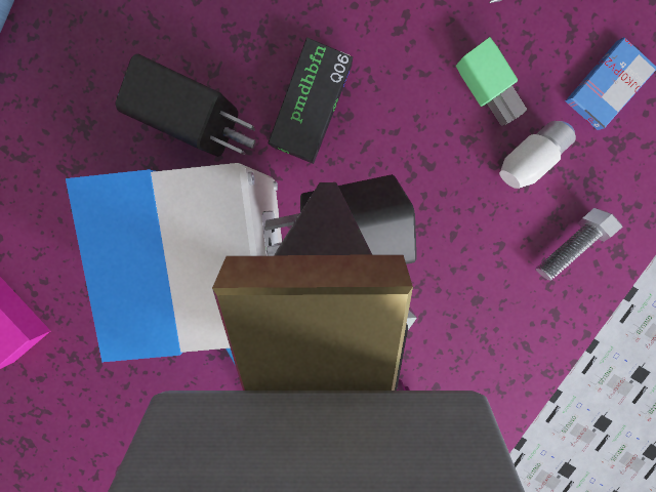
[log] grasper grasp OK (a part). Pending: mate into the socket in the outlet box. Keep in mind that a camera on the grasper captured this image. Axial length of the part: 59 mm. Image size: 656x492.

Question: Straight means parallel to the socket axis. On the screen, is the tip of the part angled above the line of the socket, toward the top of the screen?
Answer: No

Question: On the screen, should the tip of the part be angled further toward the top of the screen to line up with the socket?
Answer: Yes

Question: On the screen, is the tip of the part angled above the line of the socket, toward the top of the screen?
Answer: No

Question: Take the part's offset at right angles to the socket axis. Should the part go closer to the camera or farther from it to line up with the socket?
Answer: Farther

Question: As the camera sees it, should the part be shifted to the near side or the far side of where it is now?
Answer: the far side
